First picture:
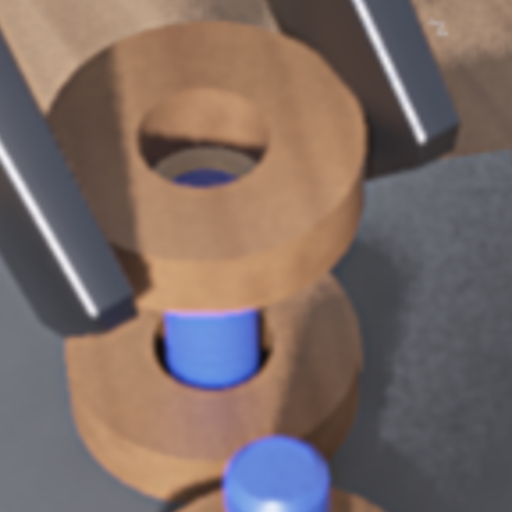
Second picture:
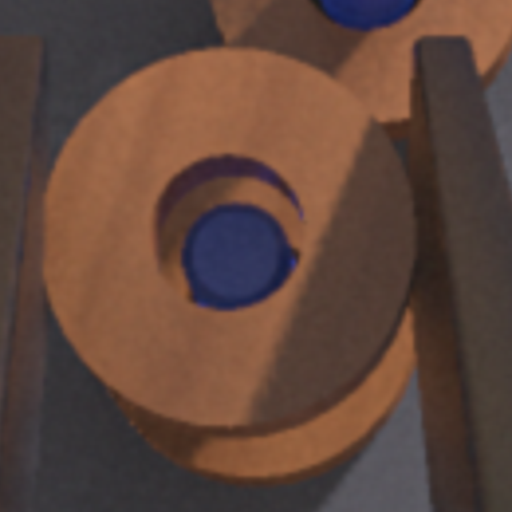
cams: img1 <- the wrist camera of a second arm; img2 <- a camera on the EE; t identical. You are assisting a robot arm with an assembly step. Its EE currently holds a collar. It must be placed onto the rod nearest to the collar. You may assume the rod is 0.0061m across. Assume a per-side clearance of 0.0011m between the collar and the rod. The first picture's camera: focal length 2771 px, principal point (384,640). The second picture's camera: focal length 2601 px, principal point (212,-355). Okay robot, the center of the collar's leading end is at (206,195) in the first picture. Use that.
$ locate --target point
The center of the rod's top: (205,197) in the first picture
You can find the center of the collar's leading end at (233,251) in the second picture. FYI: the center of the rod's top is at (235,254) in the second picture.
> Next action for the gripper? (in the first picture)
It's lined up and straight, so push it straight on.
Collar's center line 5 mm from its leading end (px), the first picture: (203,141)
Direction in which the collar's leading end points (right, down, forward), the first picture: [-0.01, 0.54, 0.84]
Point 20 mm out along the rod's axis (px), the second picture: (204,170)
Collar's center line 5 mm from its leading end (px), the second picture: (227,232)
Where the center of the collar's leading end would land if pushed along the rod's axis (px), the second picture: (234,252)
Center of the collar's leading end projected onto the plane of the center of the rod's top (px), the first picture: (207,198)
